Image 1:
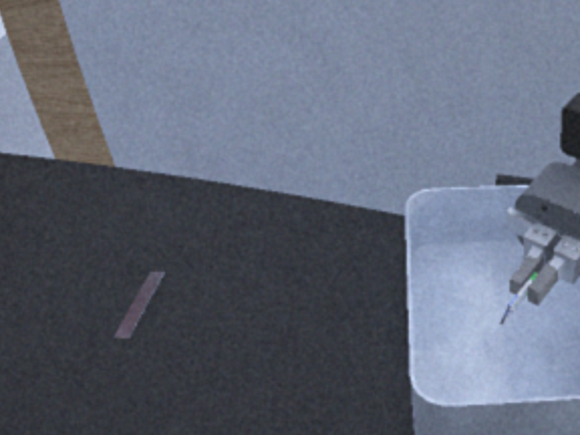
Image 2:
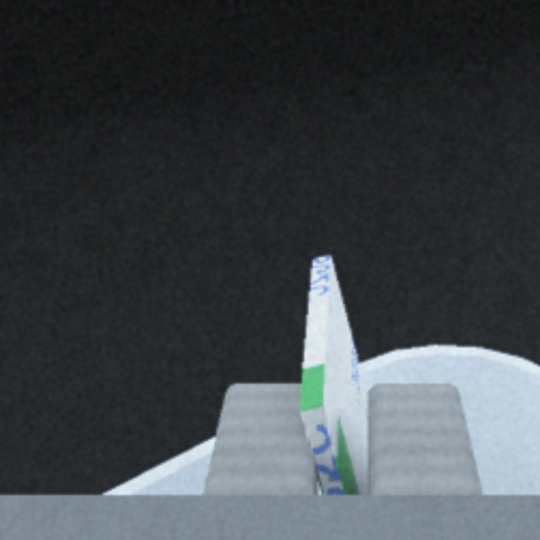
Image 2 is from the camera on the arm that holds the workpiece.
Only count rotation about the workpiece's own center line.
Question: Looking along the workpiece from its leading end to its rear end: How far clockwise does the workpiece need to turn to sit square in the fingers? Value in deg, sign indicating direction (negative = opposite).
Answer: -14.5
